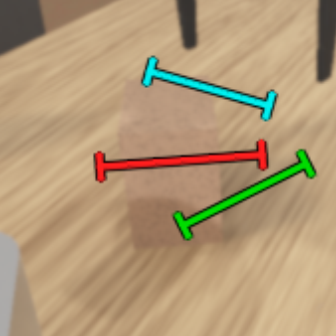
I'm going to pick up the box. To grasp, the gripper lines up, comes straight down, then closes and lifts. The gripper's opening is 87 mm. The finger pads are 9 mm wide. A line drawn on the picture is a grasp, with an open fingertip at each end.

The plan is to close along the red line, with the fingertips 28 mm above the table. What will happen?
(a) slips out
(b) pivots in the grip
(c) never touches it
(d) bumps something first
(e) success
e
